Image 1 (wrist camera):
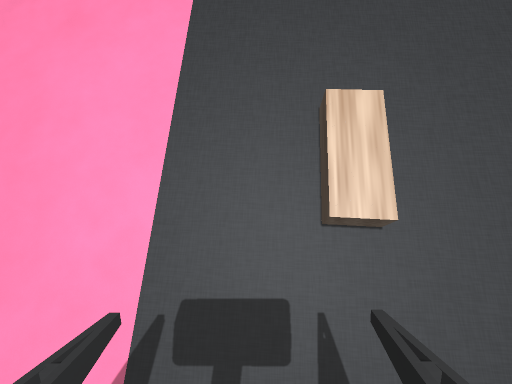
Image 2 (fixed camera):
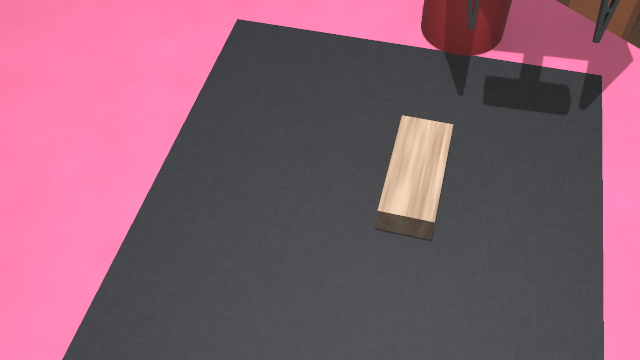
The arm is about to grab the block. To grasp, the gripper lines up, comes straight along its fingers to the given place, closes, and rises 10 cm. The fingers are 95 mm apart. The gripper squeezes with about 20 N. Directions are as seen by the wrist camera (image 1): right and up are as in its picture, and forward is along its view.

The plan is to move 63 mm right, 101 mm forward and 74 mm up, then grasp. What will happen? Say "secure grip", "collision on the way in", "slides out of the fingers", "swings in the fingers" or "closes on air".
secure grip

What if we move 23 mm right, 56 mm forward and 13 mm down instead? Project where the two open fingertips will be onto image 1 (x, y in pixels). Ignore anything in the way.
(208, 292) and (366, 290)

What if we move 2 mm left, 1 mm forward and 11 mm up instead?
(116, 287) and (363, 284)

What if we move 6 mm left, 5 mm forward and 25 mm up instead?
(111, 249) and (348, 245)

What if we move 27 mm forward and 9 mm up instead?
(149, 272) and (345, 269)

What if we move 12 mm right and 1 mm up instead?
(151, 315) and (402, 313)

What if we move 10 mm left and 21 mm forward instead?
(121, 296) and (327, 293)
